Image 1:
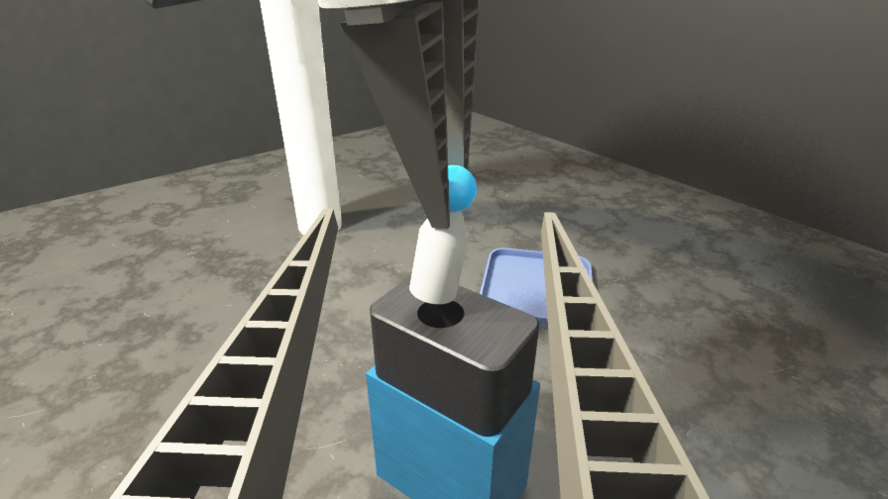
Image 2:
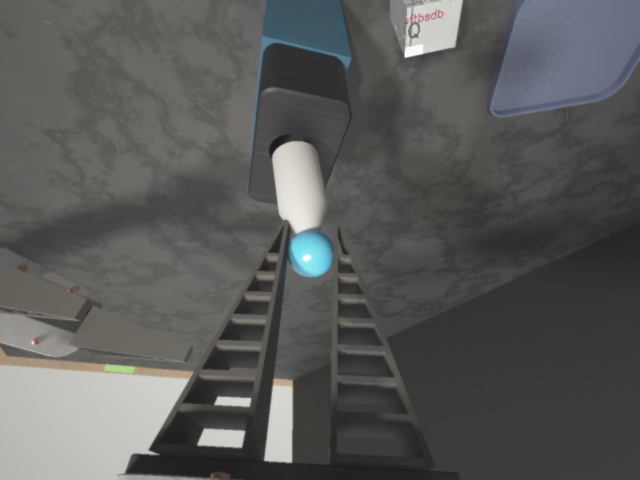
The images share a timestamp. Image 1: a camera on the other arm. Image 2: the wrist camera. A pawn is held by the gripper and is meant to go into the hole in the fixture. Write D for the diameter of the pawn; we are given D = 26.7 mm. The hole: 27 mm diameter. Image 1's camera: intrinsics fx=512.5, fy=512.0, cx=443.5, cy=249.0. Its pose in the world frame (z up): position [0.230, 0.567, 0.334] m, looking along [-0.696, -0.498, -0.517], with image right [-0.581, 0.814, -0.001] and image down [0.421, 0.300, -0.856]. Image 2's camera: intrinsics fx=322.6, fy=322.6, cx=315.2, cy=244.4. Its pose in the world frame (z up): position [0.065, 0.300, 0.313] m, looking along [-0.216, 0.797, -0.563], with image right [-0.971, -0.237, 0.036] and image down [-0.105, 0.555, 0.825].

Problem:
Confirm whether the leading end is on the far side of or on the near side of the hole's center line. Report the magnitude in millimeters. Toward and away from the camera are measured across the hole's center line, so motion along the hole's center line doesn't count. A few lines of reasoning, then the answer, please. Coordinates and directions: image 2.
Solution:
Image 2: leading end at (294,157), hole at (290,152)
Image 1: leading end at (432,291), hole at (440,312)
Let g be the gap along the axis, d the offset away from image 2's camera, and s the offset to the right in image 2
s ≈ 2.5 mm
In image 2 it looks 2.6 mm out along the axis: 0.64 g + 0.77 d - 0.01 s = 2.6
In image 1 it looks 12.1 mm out along the axis: 0.79 g - 0.27 d + 0.56 s = 12.1
Solving: g = 11.5 mm, d = -6.1 mm
So: 6.1 mm to the near side
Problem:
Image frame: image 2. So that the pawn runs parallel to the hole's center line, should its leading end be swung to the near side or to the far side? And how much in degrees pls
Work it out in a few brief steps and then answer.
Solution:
Leading end at (294,157)
50 mm back along its center line: (307,231)
If it were straight, that would be at (294,224)
The difference has a component of 8.0 px to the far side
At about 1.19 px/mm, that's 8.0 / 1.19 = 6.7 mm
Its rear end leans asin(6.7 / 50) = 8° that way, so its leading end points to the near side
So: 8° to the far side
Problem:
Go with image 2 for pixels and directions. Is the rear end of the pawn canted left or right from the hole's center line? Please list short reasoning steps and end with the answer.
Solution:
Leading end at (294,157)
50 mm back along its center line: (307,231)
If it were straight, that would be at (294,224)
The difference has a component of 12.7 px right
At about 1.97 px/mm, that's 12.7 / 1.97 = 6.4 mm
Its rear end leans asin(6.4 / 50) = 7° that way, so its leading end points left
So: right
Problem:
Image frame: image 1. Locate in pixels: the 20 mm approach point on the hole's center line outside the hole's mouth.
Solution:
(440,283)
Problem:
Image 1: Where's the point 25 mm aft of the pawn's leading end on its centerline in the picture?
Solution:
(440,252)
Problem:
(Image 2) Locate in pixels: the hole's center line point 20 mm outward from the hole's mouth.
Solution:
(290,175)
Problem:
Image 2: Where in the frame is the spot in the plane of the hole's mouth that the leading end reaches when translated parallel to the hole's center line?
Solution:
(294,144)
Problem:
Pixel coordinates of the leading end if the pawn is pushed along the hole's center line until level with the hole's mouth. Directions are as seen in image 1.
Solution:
(433,307)
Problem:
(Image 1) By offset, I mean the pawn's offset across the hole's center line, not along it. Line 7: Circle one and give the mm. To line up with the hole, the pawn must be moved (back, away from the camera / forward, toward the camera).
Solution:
Forward, toward the camera, 5.0 mm
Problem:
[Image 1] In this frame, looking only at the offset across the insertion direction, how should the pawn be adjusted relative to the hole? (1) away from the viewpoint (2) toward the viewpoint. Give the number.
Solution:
2
